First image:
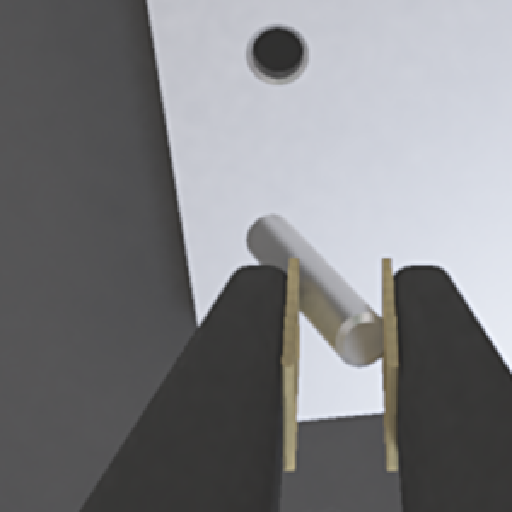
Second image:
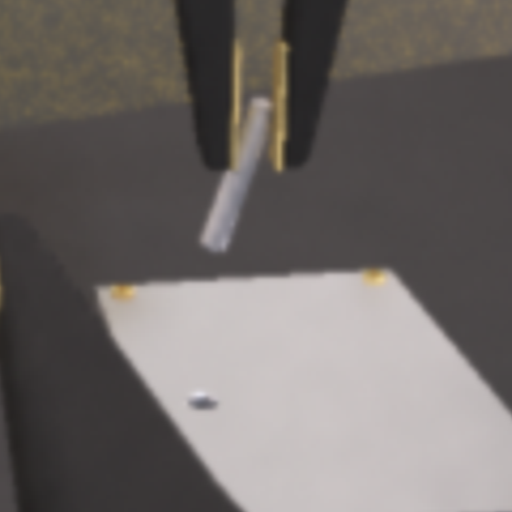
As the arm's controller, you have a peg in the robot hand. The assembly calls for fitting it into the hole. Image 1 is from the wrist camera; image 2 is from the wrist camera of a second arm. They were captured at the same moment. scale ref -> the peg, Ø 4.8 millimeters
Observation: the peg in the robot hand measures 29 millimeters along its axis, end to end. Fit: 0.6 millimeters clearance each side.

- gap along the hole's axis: 36.7 mm
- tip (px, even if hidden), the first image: [268, 236]
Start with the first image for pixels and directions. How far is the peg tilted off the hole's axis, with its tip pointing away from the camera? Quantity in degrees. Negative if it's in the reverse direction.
6
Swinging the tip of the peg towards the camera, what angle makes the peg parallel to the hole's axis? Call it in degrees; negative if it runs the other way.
6
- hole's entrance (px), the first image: [277, 54]
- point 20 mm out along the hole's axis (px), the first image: [271, 112]
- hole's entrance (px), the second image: [202, 401]
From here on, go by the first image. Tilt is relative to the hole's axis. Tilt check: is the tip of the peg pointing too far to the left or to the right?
left
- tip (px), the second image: [212, 246]
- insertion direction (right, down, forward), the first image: [-0.01, -0.45, 0.90]
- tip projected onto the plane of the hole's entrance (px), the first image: [279, 112]
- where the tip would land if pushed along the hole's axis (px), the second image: [206, 417]
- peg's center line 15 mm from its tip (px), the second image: [239, 172]
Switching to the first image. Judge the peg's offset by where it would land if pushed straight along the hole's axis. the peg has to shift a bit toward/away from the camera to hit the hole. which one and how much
toward, 6.7 mm
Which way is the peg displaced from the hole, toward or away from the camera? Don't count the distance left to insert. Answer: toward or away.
away
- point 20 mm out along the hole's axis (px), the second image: [205, 312]
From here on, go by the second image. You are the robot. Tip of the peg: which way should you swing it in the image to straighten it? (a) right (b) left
a
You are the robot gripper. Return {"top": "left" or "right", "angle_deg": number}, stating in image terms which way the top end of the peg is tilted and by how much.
{"top": "right", "angle_deg": 17}
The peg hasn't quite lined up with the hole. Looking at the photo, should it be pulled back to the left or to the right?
It should be pulled back to the left.
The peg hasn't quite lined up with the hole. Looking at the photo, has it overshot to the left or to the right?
It has overshot to the right.
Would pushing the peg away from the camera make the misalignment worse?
No
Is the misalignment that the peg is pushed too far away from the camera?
No
